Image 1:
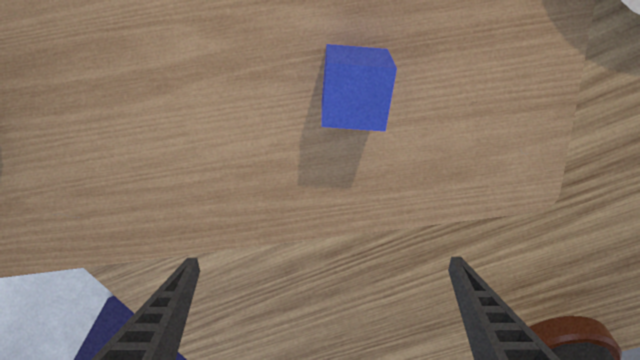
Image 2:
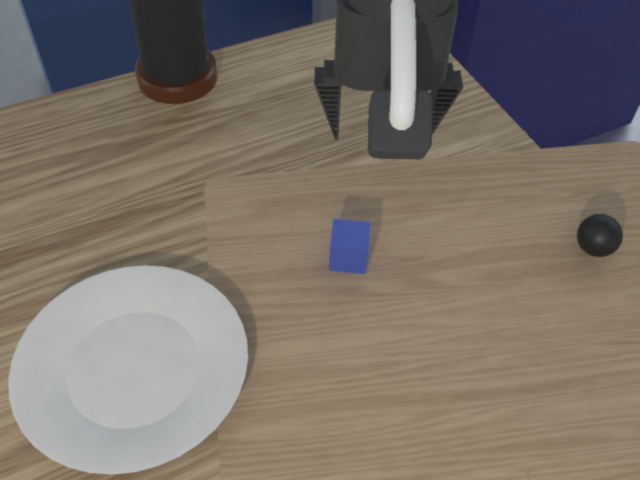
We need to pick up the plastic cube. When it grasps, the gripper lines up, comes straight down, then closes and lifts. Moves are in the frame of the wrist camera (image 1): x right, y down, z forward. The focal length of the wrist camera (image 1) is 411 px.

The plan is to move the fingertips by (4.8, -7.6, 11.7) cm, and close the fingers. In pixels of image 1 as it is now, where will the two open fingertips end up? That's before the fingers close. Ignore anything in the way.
(351, 81) and (470, 80)

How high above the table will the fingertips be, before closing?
1.2 cm

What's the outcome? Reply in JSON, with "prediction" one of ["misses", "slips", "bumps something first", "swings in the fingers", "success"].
{"prediction": "bumps something first"}
